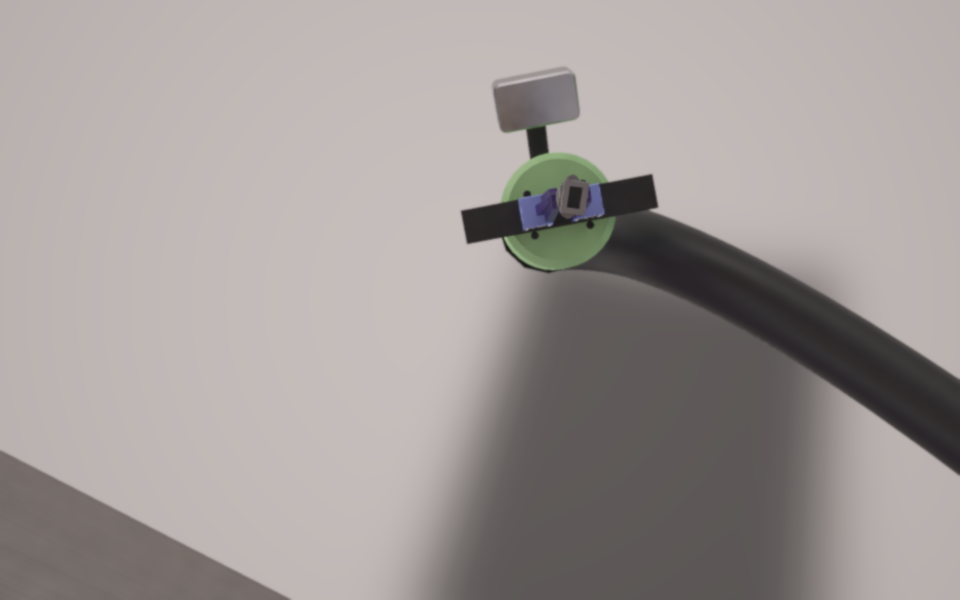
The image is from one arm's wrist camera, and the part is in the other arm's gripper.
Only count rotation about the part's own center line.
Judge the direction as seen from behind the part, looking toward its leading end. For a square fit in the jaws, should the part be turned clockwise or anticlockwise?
clockwise

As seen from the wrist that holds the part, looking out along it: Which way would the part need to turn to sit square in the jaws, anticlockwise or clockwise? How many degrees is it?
clockwise, 18°

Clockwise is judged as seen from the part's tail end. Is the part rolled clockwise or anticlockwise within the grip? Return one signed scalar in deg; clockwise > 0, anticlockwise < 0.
-18
